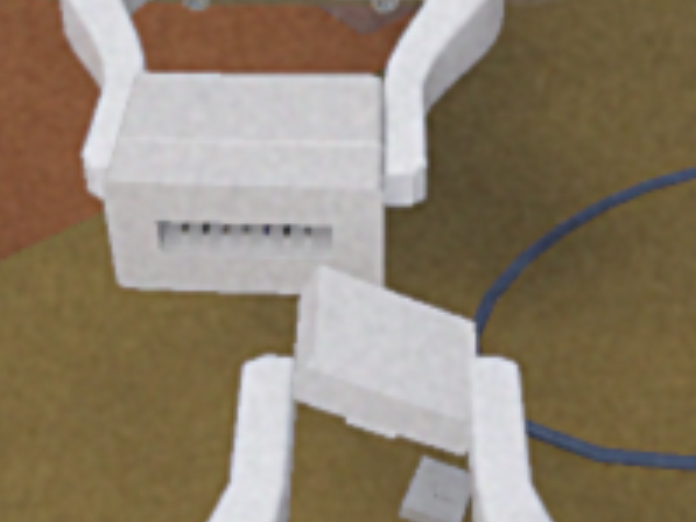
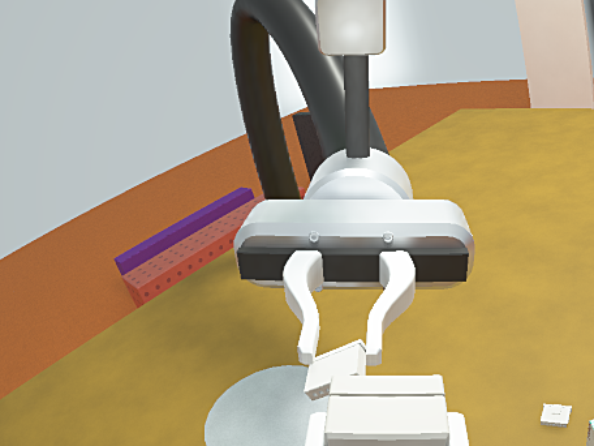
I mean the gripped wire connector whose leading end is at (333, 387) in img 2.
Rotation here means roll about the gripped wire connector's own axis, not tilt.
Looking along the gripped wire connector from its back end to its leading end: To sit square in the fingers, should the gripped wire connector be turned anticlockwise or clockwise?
Anticlockwise
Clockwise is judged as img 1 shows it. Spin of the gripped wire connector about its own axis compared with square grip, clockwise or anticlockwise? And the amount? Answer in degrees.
29° clockwise
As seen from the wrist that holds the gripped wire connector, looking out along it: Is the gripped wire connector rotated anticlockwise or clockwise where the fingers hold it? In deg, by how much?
29° clockwise
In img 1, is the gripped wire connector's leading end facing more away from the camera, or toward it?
Away
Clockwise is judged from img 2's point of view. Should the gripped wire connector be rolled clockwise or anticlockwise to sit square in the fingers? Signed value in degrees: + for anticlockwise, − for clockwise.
-29
